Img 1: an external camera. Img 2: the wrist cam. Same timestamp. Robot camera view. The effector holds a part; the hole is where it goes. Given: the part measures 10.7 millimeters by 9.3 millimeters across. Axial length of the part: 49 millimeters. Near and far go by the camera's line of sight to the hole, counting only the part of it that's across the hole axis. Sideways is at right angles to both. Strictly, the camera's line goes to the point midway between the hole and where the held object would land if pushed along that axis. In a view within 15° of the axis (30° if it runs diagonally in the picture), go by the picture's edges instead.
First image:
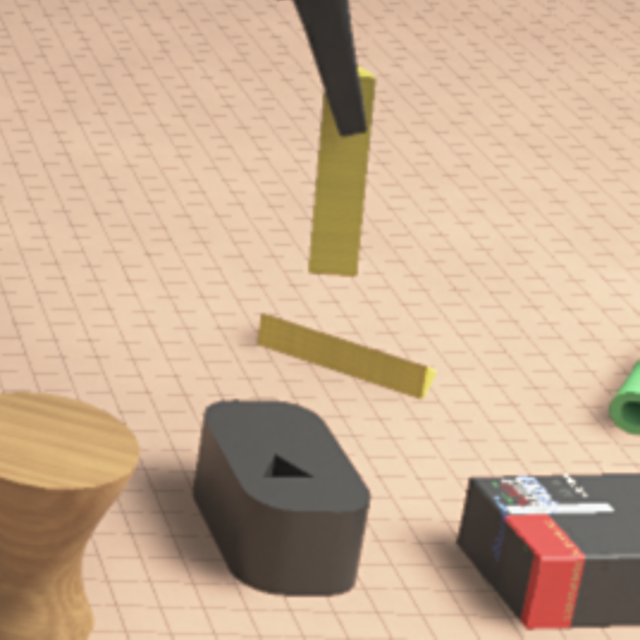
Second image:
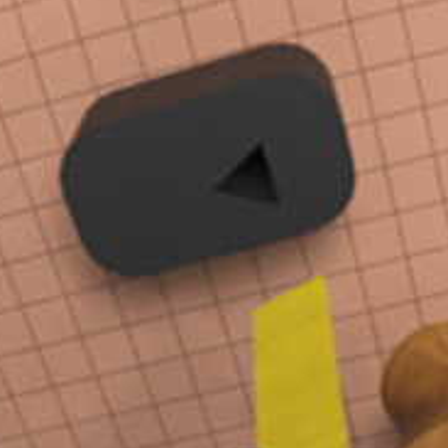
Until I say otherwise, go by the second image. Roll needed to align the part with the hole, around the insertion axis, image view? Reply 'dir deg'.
ccw 17
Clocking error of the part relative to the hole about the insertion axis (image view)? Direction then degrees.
CW 17 deg
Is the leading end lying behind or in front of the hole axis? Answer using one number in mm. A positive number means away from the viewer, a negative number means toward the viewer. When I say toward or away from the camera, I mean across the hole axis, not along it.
-2.5
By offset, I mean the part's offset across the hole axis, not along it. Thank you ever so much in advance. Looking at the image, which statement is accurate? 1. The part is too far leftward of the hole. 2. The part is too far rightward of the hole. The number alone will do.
2
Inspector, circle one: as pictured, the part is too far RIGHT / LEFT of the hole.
Right
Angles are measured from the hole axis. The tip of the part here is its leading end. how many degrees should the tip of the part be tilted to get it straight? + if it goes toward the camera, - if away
-4°
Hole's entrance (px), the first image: (284, 469)
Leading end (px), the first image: (331, 270)
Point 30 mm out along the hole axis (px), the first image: (302, 358)
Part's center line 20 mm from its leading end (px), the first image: (339, 190)
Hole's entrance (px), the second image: (251, 179)
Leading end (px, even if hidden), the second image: (299, 307)
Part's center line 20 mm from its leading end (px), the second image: (307, 392)
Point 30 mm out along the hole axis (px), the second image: (250, 246)
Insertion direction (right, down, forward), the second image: [0.00, -0.44, 0.90]
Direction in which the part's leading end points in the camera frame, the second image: [-0.02, -0.50, 0.87]
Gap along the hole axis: 56.5 mm
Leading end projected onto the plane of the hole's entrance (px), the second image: (290, 165)
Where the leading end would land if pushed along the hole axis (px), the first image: (296, 485)
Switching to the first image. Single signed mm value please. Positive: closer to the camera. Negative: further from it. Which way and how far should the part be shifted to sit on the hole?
-6.5
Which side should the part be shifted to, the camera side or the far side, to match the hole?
The far side, 6.5 mm.
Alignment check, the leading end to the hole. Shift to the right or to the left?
Left
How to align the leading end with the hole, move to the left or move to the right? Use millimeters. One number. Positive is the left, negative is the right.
3.3
